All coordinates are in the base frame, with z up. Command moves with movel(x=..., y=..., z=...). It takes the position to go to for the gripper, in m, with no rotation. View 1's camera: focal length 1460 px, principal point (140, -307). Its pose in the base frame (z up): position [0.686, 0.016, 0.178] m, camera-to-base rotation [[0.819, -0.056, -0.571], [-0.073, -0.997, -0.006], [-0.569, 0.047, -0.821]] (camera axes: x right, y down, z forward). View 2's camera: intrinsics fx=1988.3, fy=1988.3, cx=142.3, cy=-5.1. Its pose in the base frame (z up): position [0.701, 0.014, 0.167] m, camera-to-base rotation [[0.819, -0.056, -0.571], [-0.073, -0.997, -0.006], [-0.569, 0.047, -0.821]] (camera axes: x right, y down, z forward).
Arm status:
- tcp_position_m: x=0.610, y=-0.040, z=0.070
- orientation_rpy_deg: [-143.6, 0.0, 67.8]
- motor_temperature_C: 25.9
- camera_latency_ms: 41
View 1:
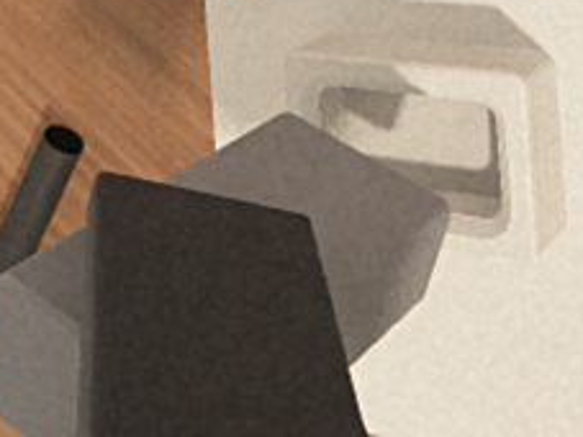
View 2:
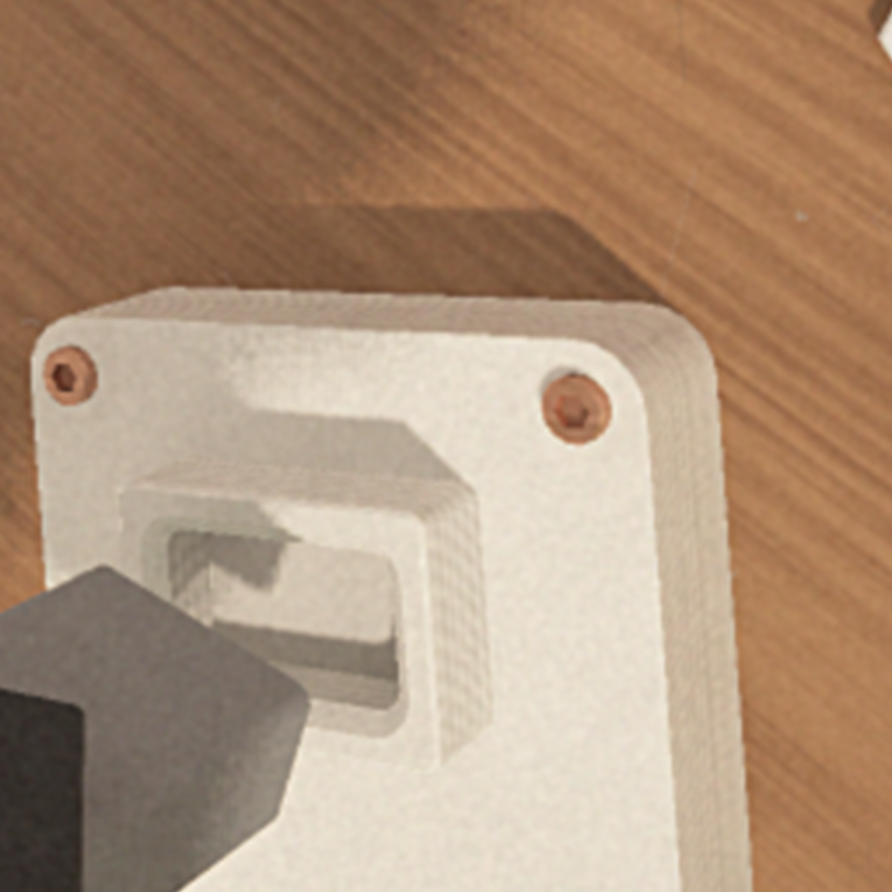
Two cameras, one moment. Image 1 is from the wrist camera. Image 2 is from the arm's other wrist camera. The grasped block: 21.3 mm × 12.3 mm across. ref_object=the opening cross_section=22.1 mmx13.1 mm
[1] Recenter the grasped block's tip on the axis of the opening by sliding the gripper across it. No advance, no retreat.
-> movel(x=0.610, y=-0.039, z=0.070)

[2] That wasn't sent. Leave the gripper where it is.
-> movel(x=0.610, y=-0.040, z=0.070)
